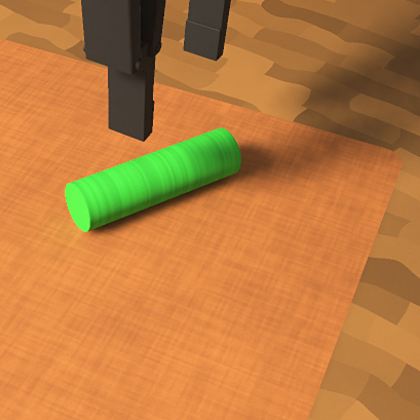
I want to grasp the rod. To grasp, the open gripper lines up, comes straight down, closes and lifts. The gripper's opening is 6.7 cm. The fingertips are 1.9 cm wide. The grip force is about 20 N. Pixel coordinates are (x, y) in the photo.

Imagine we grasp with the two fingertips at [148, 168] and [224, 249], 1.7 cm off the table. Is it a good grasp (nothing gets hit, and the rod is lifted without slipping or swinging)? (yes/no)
no
